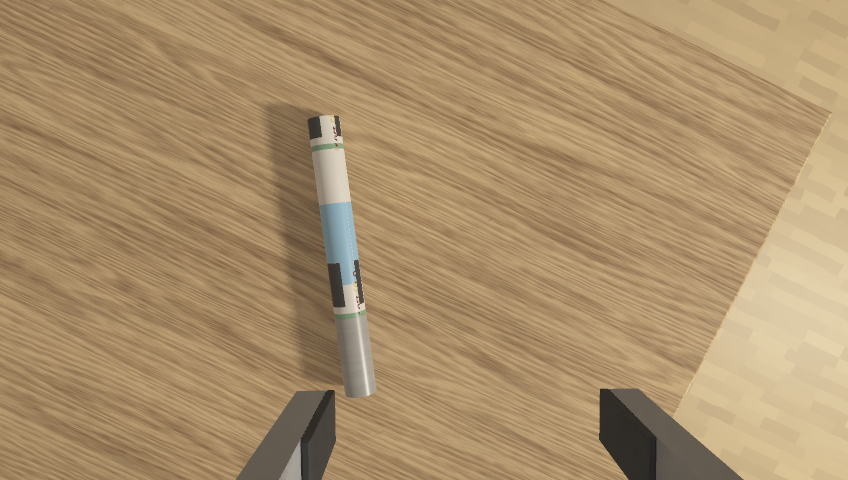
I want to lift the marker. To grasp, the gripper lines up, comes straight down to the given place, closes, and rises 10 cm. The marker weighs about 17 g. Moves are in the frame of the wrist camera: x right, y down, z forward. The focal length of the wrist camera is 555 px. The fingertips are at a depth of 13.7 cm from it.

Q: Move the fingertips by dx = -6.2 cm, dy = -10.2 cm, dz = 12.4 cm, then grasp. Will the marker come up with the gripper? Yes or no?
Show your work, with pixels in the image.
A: Open fingertips: (245, 114) and (383, 113)
Their height above the table: 2.3 cm
Way in: clear.
Between the pads: nothing. They close 0.7 cm short of it.
Answer: No
